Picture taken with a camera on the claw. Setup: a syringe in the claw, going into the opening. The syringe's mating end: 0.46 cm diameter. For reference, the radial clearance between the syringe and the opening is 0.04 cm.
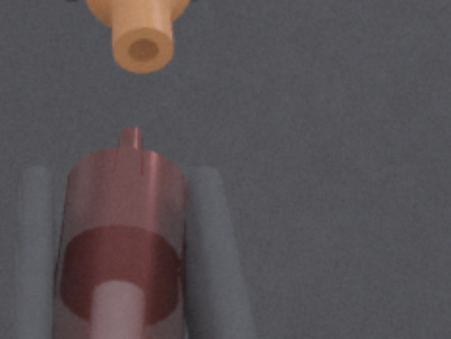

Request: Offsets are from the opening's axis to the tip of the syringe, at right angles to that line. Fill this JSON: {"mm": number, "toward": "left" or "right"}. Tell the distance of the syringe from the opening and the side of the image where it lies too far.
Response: {"mm": 3.0, "toward": "left"}
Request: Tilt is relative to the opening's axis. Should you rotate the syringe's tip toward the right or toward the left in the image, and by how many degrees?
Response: Toward the left, 6°
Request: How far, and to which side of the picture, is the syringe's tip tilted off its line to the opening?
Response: 6° to the right
